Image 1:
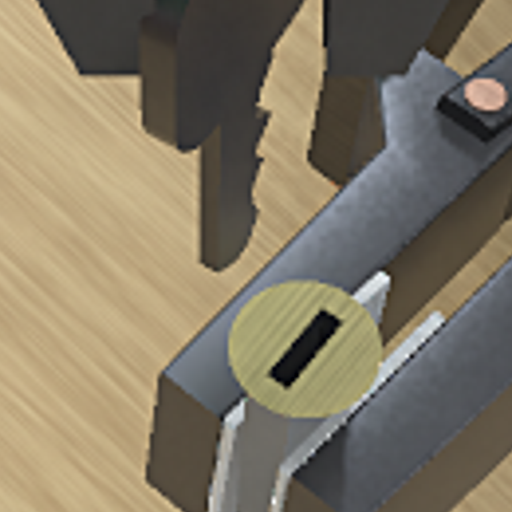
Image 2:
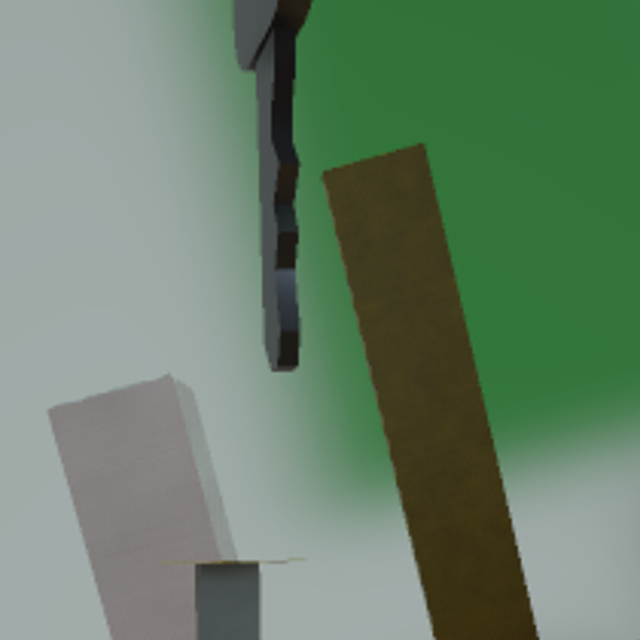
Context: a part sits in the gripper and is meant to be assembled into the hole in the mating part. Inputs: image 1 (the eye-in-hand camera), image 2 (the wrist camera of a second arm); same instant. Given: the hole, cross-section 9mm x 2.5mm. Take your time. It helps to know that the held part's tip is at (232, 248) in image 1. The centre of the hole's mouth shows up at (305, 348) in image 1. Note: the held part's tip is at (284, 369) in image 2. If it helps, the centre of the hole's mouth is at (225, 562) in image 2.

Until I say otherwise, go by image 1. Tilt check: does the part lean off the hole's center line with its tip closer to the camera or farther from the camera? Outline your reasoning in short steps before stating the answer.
If it were straight, the part would be seen about 31° from end-on
It's seen about 29° from end-on
Its tail end leans 31 - 29 = 2° closer to the camera, so its tip points farther from the camera
Answer: Farther
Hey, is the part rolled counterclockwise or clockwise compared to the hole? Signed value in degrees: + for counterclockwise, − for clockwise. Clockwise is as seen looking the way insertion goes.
+6
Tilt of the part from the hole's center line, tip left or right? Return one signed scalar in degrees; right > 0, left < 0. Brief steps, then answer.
Tip at (232, 248)
30 mm back along its center line: (239, 53)
If it were straight, that would be at (244, 45)
The difference has a component of 4.1 px left
At about 13.11 px/mm, that's 4.1 / 13.11 = 0.3 mm
Its tail end leans asin(0.3 / 30) = 1° that way, so its tip points right
Answer: +1
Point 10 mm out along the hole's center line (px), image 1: (311, 294)
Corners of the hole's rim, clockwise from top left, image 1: (322, 307), (344, 322), (287, 390), (265, 375)
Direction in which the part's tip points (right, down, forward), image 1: [-0.02, 0.59, 0.81]
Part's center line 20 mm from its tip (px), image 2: (278, 143)
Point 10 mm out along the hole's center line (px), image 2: (222, 448)
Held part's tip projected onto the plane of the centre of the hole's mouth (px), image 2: (288, 560)
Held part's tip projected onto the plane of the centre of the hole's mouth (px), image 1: (226, 343)
